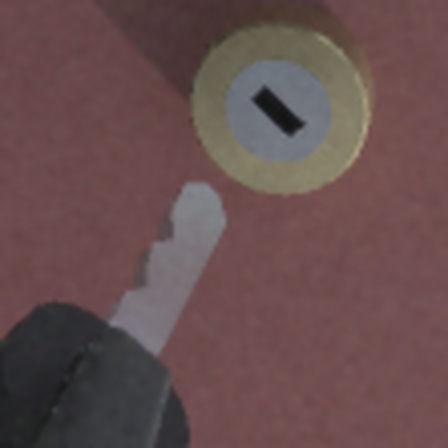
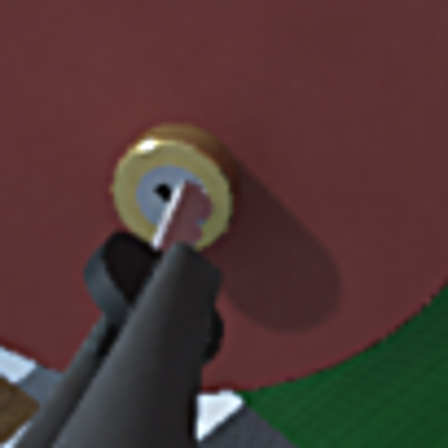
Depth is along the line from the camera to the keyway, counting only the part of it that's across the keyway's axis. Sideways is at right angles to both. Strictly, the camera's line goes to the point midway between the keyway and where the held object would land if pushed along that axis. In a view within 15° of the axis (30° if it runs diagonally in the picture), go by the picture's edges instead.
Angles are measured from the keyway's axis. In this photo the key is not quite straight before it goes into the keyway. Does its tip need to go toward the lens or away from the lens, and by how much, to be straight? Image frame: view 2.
Toward the lens, 7°
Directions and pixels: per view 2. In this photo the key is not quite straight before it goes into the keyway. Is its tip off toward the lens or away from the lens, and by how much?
Away from the lens, 7°
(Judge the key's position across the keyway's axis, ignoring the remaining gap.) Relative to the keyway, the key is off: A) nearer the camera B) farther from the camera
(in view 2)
A
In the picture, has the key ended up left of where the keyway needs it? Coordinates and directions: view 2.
No
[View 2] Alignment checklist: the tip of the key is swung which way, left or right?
left
